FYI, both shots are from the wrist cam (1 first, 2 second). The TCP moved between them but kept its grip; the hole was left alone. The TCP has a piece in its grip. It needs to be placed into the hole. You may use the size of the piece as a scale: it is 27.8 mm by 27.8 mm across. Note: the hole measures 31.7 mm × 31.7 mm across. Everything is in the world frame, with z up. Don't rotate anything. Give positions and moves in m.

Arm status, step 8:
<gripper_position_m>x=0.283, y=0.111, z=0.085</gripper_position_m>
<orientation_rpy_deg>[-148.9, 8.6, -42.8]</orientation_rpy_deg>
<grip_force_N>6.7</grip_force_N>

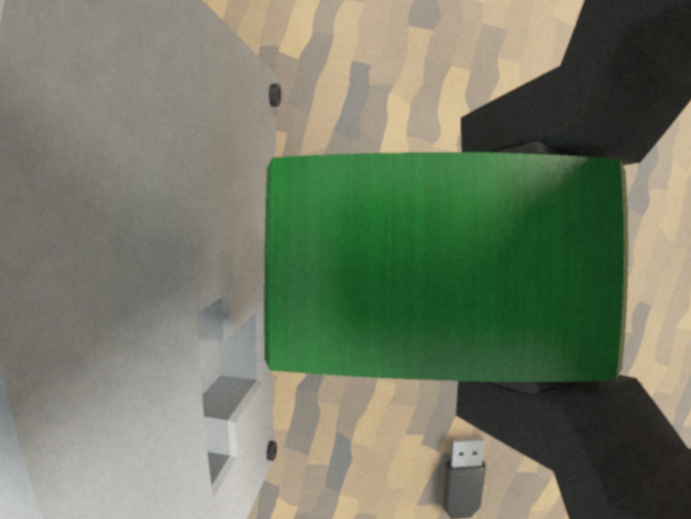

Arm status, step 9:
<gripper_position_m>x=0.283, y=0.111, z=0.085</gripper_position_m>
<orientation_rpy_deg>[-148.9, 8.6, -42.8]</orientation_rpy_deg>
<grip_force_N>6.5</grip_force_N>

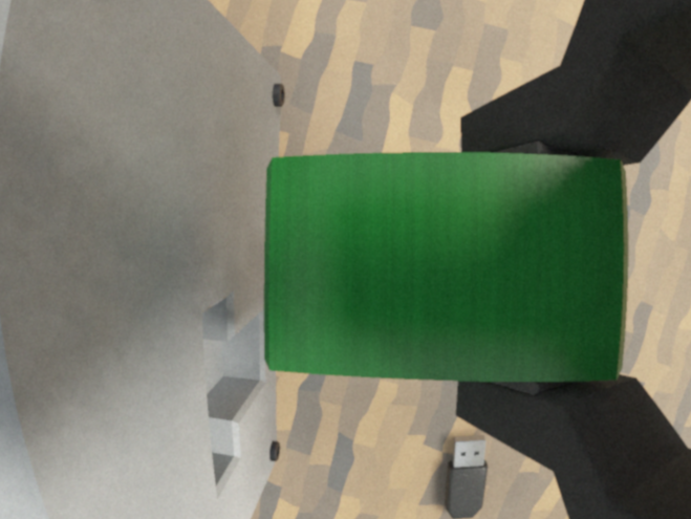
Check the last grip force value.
6.5 N
